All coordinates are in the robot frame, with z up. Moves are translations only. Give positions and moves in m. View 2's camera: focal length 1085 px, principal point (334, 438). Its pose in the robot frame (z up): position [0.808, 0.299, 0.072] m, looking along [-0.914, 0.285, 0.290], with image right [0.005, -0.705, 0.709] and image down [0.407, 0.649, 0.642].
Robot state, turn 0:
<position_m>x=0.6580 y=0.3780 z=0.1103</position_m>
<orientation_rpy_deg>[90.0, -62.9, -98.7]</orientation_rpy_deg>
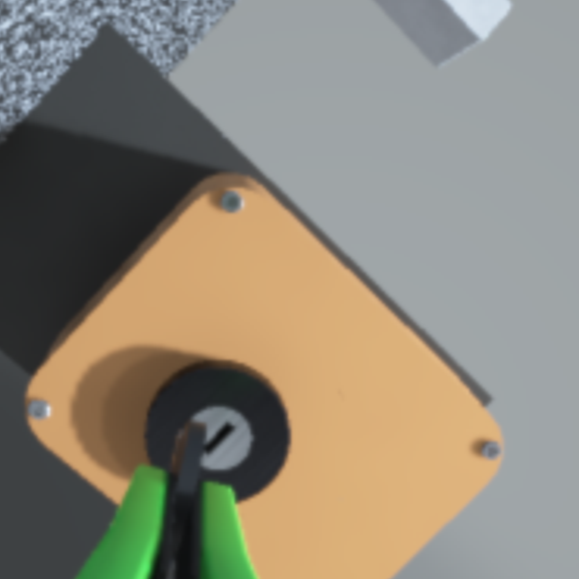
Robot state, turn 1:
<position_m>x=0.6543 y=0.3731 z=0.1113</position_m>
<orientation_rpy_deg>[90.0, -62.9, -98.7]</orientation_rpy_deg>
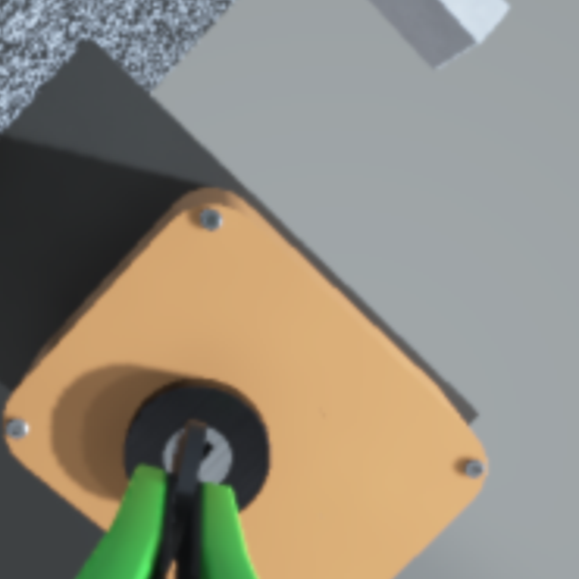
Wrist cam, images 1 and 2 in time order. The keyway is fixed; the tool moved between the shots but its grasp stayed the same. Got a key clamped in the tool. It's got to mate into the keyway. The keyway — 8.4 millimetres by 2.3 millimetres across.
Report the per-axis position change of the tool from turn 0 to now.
x=-0.0037 y=-0.0049 z=0.0010

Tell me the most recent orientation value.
[90.0, -62.9, -98.7]
